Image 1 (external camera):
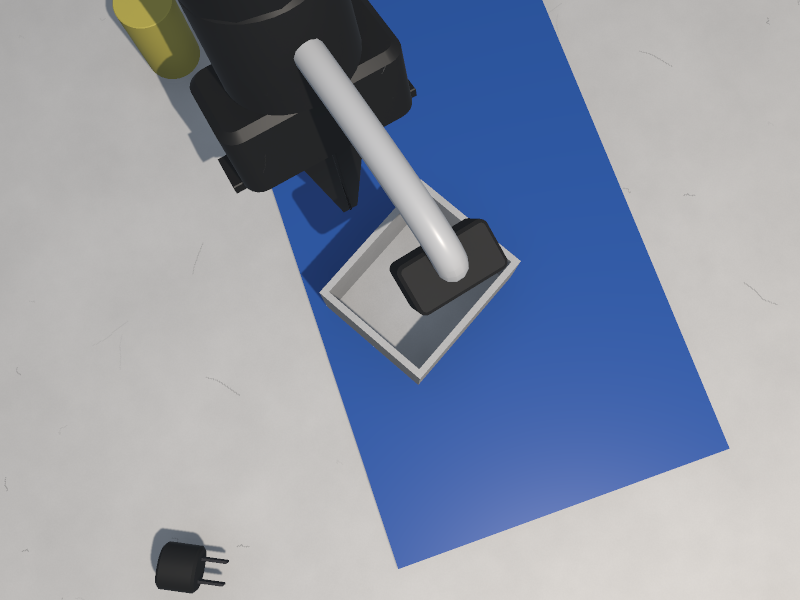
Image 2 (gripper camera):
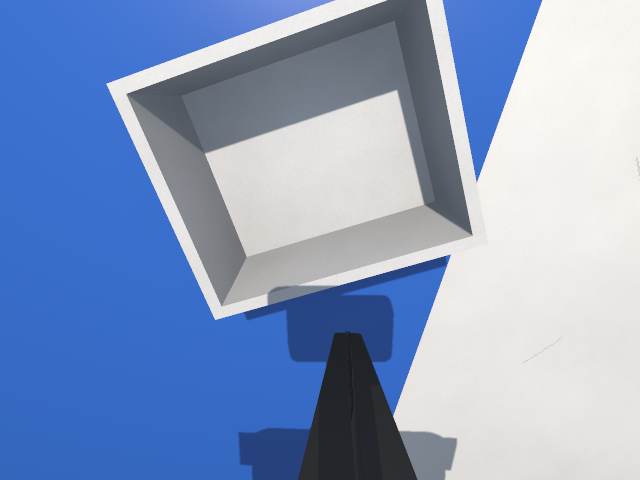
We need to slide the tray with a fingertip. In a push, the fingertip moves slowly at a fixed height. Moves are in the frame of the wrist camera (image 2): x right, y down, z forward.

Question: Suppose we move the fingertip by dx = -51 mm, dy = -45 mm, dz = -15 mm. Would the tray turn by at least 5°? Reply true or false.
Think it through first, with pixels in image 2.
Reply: The push goes from (347, 338) to (189, 209).
In image 2, it goes mostly left.
The center of mass is at (312, 155). Projected to the push's height, it's at (309, 165).
The push's line passes below the center of mass.
Pushing left, below the center of mass, turns it clockwise.
Answer: true

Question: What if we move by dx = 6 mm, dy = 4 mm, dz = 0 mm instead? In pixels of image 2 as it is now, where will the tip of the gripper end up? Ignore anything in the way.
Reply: (363, 350)

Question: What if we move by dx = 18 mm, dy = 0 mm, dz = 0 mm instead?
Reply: (398, 338)

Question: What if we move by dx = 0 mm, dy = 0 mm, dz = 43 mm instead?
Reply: (340, 315)

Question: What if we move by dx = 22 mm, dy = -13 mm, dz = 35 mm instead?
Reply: (390, 289)
